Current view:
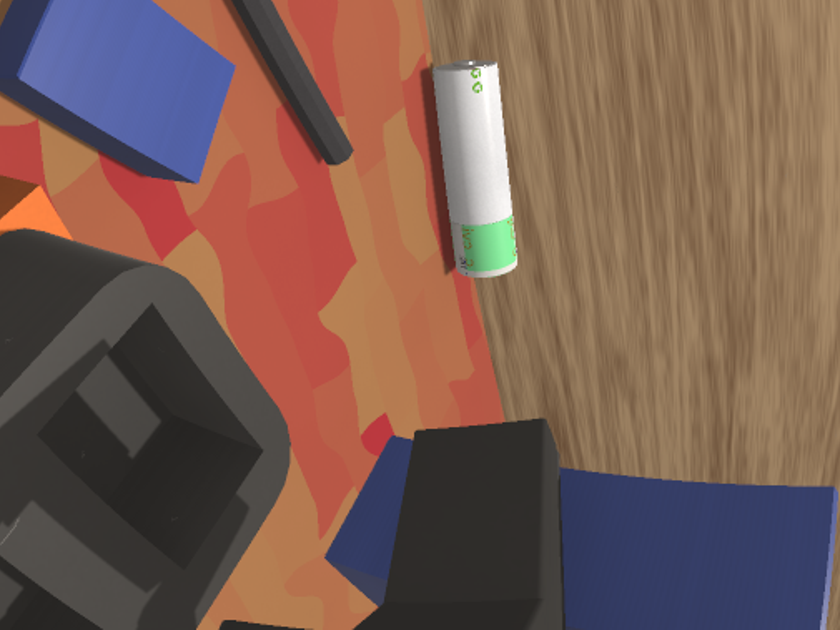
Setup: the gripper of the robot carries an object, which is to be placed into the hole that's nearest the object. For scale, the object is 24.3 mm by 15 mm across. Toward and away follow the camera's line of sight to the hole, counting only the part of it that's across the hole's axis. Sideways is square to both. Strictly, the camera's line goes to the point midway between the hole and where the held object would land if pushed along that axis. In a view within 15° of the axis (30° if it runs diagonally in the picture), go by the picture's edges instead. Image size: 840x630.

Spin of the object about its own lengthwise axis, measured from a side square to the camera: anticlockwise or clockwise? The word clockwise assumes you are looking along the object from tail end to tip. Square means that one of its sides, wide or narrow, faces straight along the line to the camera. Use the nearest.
clockwise
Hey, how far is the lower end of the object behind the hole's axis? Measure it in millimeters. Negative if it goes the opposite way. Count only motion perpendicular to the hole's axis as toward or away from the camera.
4
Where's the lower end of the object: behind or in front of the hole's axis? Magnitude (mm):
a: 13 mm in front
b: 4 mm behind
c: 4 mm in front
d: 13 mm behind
b
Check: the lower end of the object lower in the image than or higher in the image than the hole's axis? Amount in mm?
lower, 1 mm
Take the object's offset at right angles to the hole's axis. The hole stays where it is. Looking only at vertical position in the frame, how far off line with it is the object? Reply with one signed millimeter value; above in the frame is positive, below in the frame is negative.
-1 mm
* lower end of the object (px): (399, 545)
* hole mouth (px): (165, 447)
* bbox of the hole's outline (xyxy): [36, 302, 263, 570]
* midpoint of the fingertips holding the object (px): (525, 514)
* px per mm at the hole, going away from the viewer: 5.7
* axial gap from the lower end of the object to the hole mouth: 33 mm
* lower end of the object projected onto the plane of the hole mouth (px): (183, 463)
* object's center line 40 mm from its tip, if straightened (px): (796, 608)
